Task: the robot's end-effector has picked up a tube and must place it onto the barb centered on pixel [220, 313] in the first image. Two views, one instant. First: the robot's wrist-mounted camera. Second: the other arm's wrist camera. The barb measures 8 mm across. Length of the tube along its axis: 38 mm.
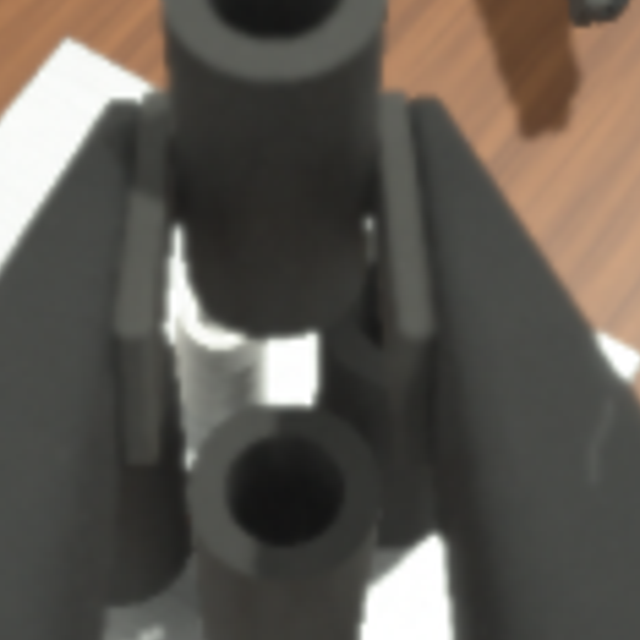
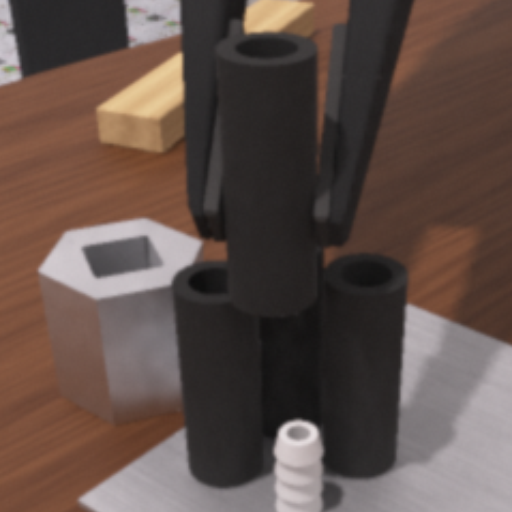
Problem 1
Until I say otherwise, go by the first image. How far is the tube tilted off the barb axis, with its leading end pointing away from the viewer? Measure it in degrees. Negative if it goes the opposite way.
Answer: 0
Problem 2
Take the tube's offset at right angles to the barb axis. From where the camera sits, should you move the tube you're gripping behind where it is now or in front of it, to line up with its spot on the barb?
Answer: Behind
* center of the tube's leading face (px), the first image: (274, 259)
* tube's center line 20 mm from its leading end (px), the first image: (274, 127)
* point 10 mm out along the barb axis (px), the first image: (217, 261)
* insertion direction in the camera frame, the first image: [-0.02, 0.60, 0.80]
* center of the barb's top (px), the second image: (298, 433)
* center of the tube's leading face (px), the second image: (273, 295)
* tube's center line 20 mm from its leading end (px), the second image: (269, 173)
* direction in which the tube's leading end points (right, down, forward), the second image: [0.00, 0.79, 0.61]
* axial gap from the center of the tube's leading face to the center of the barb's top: 22.2 mm
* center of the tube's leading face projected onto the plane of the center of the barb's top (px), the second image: (275, 410)
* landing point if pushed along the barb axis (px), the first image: (275, 375)
